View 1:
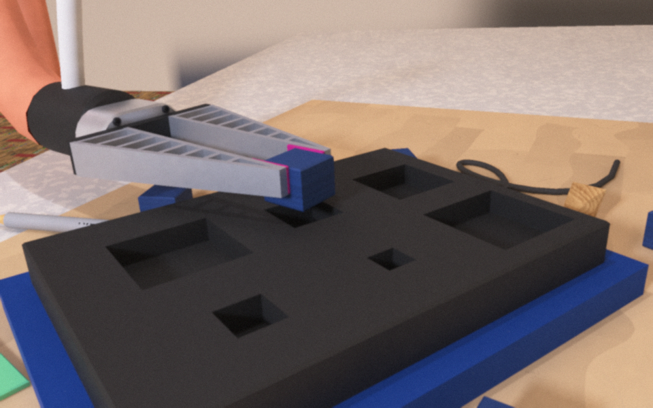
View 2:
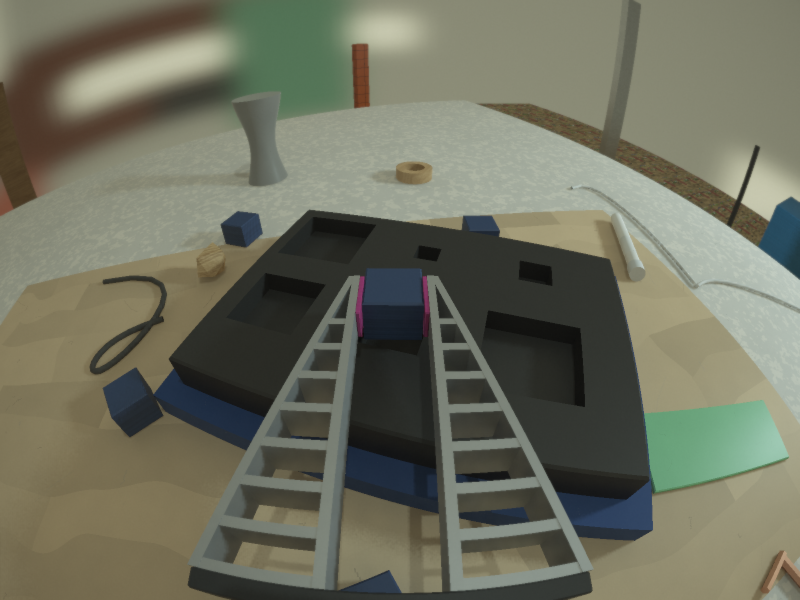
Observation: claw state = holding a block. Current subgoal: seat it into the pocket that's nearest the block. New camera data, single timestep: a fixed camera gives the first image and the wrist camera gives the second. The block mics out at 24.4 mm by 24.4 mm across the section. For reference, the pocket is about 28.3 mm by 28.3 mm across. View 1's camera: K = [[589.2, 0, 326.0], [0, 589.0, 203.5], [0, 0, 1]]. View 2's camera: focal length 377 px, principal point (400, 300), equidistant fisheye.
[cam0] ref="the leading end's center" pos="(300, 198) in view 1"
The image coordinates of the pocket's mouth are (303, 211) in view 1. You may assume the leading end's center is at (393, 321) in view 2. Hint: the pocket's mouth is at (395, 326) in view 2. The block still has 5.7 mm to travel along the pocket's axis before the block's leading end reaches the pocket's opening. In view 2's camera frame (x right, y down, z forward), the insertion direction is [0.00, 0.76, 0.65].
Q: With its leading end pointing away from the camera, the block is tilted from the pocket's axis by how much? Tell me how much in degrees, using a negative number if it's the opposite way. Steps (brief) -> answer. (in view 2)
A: Leading end at (393, 321)
20 mm back along its center line: (393, 286)
If it were straight, that would be at (392, 286)
The difference has a component of 0.1 px away from the camera
At about 1.5 px/mm, that's 0.1 / 1.5 = 0.1 mm
Its rear end leans asin(0.1 / 20) = 0° that way
Answer: 0

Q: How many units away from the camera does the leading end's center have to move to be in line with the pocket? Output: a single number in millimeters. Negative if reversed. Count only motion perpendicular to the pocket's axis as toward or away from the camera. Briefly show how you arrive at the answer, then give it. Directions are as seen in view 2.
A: View 2: leading end at (393, 321), pocket at (395, 326)
View 1: leading end at (300, 198), pocket at (303, 211)
Let g be the gap along the axis, d the offset away from view 2's camera, and s the offset to the right in view 2
s ≈ -0.8 mm
In view 2 it looks 2.5 mm out along the axis: 0.71 g + 0.7 d = 2.5
In view 1 it looks 6.0 mm out along the axis: 0.92 g - 0.25 d - 0.3 s = 6.0
Solving: g = 5.7 mm, d = -2.2 mm
Answer: 2.2

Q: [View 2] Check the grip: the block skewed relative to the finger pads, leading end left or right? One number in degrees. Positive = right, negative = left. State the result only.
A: -1

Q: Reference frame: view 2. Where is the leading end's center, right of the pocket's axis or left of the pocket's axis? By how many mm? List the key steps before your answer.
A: Leading end at (393, 321), pocket at (395, 326)
Gap along the axis ≈ 5.7 mm
Pushed straight in, it lands at (393, 330)
Its miss has a component of 1.7 px left
Scale that way ≈ 2.17 px/mm
Offset = 1.7 / 2.17 = 0.8 mm
Answer: left, 0.8 mm

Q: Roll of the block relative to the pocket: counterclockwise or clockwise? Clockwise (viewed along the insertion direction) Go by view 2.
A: counterclockwise
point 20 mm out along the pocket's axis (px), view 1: (301, 172)
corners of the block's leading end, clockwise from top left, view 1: (267, 201), (297, 186), (333, 195), (303, 211)
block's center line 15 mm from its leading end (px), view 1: (298, 169)
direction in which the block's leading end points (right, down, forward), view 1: [0.04, 0.92, 0.39]
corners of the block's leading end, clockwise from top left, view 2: (369, 304), (417, 304), (419, 339), (366, 339)
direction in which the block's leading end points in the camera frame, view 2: [-0.01, 0.76, 0.65]
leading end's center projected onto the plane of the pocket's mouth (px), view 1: (300, 209)

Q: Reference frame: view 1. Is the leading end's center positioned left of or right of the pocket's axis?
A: left

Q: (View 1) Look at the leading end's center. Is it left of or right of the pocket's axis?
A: left
